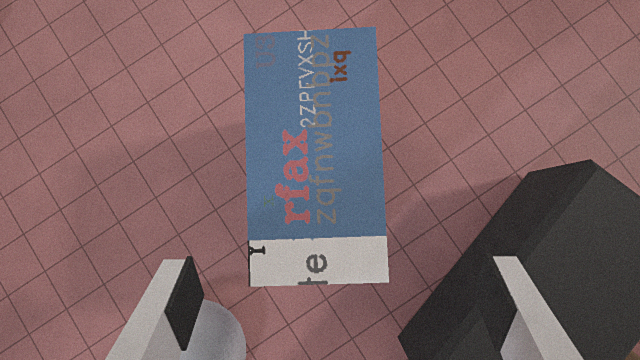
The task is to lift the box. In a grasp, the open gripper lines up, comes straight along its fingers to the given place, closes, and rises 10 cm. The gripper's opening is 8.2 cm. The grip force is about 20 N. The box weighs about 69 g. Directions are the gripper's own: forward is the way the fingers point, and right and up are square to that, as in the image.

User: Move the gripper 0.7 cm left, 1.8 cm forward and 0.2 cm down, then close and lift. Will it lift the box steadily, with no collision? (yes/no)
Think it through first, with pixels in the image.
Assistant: Open fingertips: (195, 239) and (439, 236)
Their height above the table: 7.3 cm
Way in: clear.
The fingers overlap it by 2.2 cm from their tips.
Width at the pads: 3.9 cm
Once gripped, the pads press on it head-on.
Weight: about 69 g
Center of mass: (320, 170)
The pads can hold that.
Answer: yes

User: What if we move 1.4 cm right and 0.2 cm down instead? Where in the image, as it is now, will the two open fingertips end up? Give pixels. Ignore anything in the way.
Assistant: (246, 280) and (525, 278)

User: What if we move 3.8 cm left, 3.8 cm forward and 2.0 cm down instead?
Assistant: (145, 236) and (344, 233)

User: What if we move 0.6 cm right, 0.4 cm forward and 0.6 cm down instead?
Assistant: (224, 277) and (489, 275)
